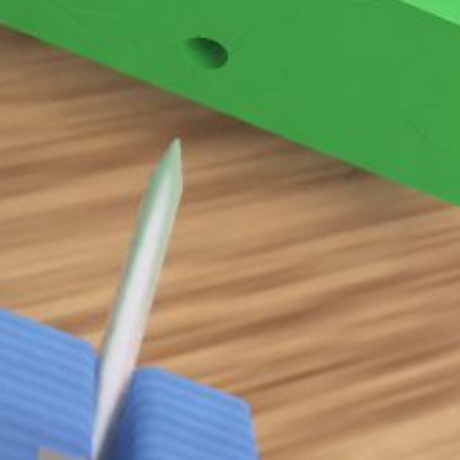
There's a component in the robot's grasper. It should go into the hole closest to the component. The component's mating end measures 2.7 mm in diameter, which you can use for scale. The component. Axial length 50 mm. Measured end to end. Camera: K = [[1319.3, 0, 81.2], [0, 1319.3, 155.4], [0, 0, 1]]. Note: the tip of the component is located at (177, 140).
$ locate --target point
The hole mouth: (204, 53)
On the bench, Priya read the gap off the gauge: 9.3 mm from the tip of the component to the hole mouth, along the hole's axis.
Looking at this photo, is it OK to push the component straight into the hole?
Yes. It's lined up and straight, so push it straight in.
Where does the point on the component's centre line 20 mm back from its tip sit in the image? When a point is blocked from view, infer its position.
(113, 369)
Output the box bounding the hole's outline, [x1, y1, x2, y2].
[180, 37, 228, 69]
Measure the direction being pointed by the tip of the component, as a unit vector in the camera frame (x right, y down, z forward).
[0.26, -0.80, 0.54]
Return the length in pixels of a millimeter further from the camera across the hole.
7.7
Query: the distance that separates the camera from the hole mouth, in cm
10.8 cm
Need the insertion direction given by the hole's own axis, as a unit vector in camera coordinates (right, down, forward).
[0.26, -0.80, 0.54]
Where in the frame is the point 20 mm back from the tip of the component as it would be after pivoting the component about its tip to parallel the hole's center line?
(114, 370)
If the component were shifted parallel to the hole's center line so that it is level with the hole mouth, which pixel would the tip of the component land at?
(201, 49)
